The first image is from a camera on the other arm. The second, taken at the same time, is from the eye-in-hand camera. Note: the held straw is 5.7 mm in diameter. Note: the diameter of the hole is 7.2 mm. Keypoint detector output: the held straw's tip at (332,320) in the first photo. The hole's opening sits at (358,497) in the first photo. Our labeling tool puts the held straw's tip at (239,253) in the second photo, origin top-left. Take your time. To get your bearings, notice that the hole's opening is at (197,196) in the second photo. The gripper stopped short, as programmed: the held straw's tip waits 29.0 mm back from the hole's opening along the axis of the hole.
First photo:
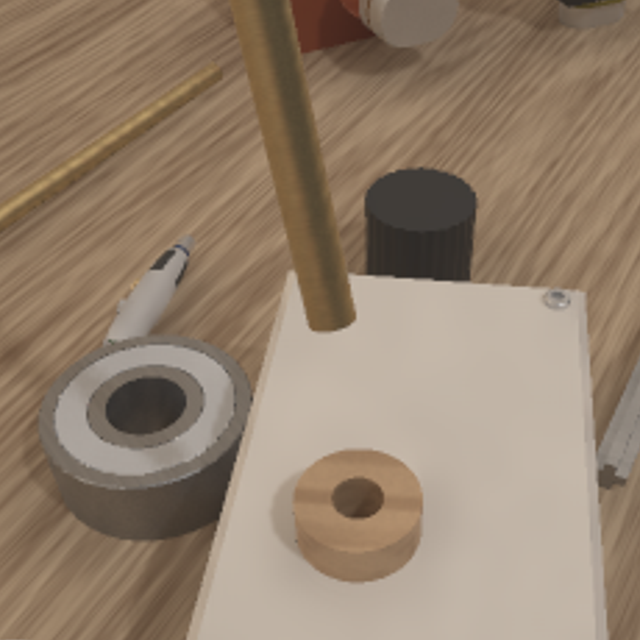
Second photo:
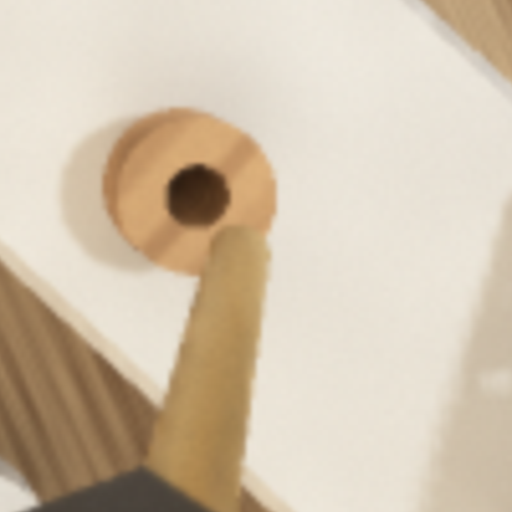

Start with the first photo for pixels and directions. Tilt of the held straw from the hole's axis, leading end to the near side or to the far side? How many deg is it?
16 deg to the near side
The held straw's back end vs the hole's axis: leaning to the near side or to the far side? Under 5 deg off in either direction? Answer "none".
far side
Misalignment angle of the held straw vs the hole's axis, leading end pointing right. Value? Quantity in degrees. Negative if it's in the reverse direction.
9
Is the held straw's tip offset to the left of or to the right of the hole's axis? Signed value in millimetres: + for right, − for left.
-2.3
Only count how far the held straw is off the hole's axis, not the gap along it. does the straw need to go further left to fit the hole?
no
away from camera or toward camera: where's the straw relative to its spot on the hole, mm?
away from camera, 3.2 mm
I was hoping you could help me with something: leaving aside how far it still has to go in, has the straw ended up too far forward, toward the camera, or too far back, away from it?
back
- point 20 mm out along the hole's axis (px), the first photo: (355,395)
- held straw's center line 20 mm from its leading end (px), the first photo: (293,148)
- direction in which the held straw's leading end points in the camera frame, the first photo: [0.17, 0.84, 0.52]
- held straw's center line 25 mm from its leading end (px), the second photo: (227,309)
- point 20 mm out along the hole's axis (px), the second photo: (252,233)
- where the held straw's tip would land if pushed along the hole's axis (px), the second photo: (161,198)
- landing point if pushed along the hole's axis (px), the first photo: (340,480)
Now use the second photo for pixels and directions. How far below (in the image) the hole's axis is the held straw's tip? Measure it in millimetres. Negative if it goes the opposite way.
0.2
